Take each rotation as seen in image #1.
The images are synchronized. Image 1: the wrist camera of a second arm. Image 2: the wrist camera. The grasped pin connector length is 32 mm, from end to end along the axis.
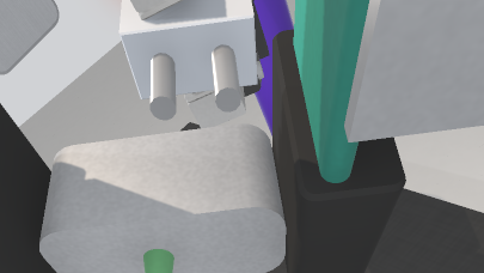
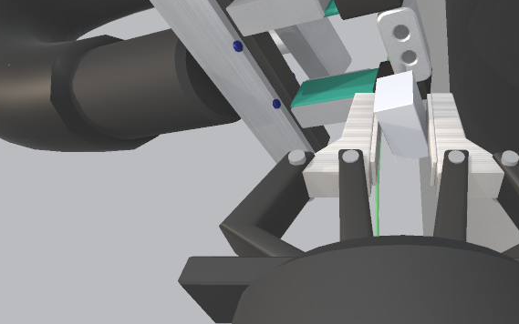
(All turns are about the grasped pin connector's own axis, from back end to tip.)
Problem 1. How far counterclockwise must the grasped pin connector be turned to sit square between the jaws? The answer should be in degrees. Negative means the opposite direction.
16
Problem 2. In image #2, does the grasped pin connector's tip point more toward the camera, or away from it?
Away
